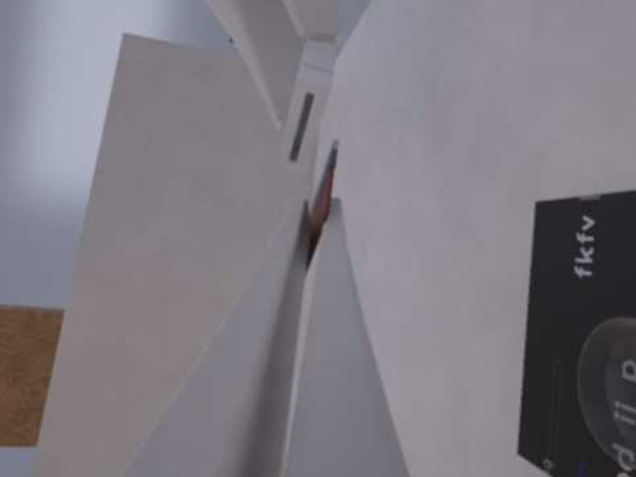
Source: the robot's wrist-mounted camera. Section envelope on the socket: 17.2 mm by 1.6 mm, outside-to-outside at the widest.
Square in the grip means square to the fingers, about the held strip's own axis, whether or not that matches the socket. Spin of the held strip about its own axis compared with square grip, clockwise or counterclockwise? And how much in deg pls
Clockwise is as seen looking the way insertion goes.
clockwise, 22 deg
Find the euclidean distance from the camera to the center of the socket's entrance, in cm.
10.9 cm
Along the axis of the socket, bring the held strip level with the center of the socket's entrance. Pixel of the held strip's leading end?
[325, 169]
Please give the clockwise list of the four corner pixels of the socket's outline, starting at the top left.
[307, 93], [315, 95], [296, 163], [289, 161]
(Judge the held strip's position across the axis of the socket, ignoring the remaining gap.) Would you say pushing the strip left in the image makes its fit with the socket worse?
No
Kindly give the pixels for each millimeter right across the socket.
5.0
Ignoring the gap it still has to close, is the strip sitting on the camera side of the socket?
No
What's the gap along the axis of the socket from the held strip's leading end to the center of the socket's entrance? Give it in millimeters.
1.4 mm
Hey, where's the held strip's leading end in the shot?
[324, 173]
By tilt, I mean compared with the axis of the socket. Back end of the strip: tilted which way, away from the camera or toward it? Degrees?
Toward the camera, 8°
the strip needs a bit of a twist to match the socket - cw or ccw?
ccw
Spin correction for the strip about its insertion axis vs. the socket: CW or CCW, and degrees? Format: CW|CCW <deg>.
CCW 2
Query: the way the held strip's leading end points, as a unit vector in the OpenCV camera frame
[0.02, -0.53, 0.85]
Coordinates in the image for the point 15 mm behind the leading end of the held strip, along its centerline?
[318, 214]
